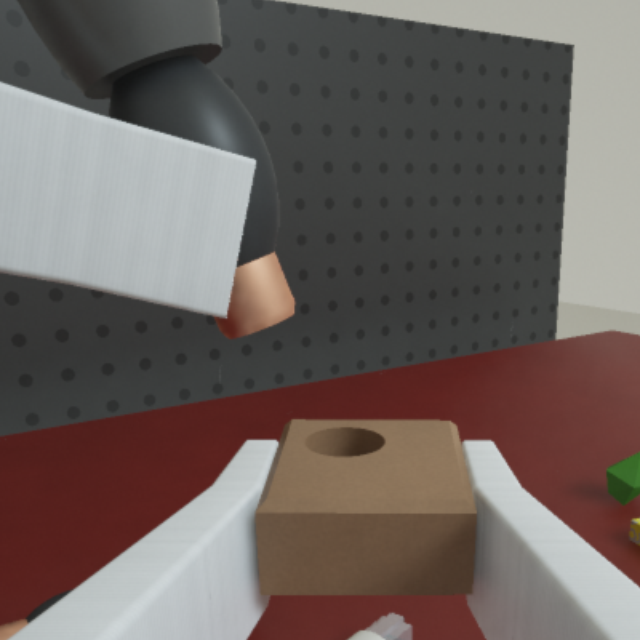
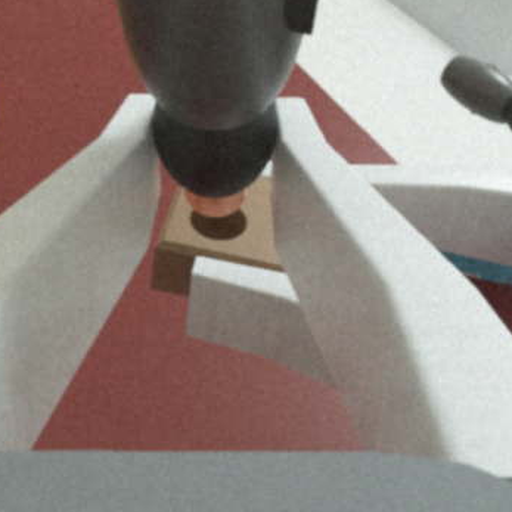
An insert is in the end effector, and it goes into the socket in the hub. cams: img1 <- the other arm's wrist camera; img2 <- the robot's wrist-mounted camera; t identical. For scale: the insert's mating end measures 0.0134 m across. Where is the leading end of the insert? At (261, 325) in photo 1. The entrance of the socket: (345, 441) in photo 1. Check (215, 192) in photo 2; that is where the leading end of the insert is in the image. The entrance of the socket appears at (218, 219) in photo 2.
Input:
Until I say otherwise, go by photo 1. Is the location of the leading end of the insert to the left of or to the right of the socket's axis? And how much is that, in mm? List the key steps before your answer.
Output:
Tip at (261, 325), socket at (345, 441)
Gap along the axis ≈ 20.7 mm
Pushed straight in, it lands at (268, 439)
Its miss has a component of 76.8 px left
Scale that way ≈ 5.65 px/mm
Offset = 76.8 / 5.65 = 13.6 mm
Final answer: left, 13.6 mm
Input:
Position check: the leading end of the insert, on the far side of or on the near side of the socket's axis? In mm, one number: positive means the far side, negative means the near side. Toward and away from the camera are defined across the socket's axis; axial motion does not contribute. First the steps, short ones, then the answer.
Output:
Photo 1: tip at (261, 325), socket at (345, 441)
Photo 2: tip at (215, 192), socket at (218, 219)
Let g be the gap along the axis, d the offset away from photo 1's camera, and s the offset to the right in photo 1
s ≈ -13.6 mm
In photo 1 it looks 19.7 mm out along the axis: 0.93 g + 0.36 d + 0.02 s = 19.7
In photo 2 it looks -1.6 mm across the axis (right is positive): -1.0 d - 0.04 s = -1.6
Solving: g = 20.6 mm, d = 2.1 mm
Final answer: 2.1
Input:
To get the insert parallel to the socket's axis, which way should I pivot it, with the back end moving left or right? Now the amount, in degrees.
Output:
right, 20 deg
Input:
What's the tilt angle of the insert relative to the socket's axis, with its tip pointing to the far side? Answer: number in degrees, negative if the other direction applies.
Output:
-5
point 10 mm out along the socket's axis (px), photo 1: (344, 387)
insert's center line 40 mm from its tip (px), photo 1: (156, 77)
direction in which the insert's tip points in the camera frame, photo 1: [0.33, 0.88, 0.33]
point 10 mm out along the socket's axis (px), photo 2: (223, 189)
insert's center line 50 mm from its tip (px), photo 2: (214, 42)
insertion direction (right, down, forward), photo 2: [-0.16, 0.80, 0.57]
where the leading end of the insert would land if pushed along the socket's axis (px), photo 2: (205, 258)
